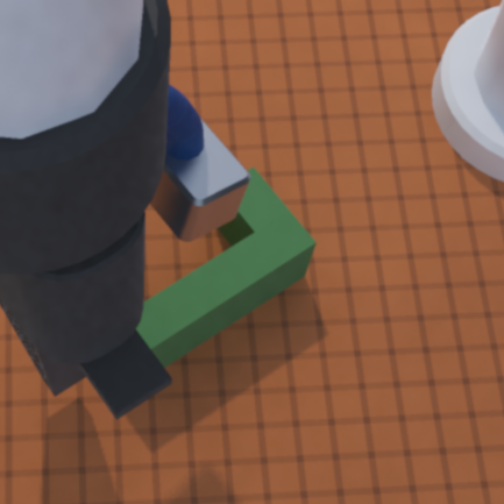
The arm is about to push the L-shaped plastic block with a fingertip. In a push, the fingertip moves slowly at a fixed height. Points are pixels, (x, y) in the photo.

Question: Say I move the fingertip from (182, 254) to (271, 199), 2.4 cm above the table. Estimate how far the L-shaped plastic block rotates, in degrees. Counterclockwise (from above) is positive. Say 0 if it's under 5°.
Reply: -11
